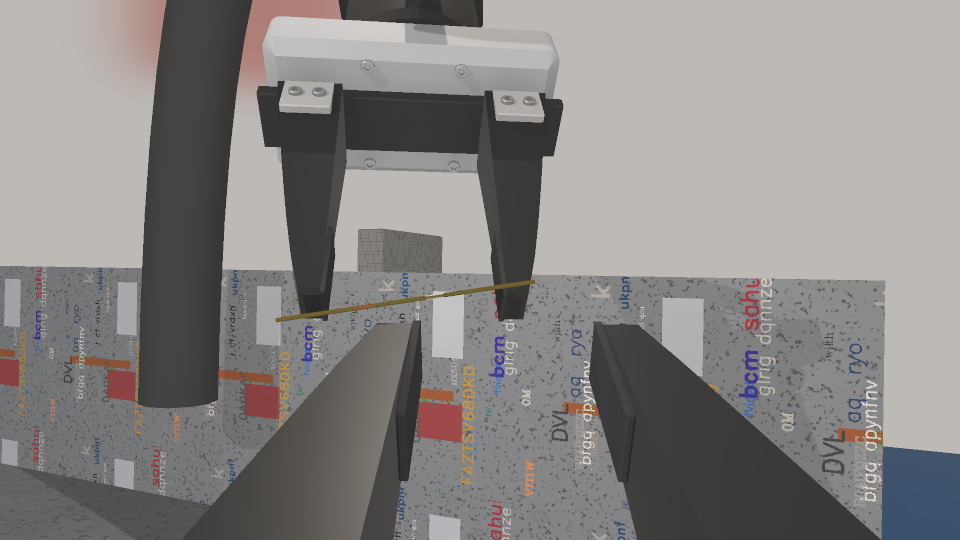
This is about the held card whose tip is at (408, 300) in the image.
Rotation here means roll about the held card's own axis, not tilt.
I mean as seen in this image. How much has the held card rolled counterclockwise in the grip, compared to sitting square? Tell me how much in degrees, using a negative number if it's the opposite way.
9
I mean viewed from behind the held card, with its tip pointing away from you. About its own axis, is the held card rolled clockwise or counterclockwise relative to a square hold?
Clockwise
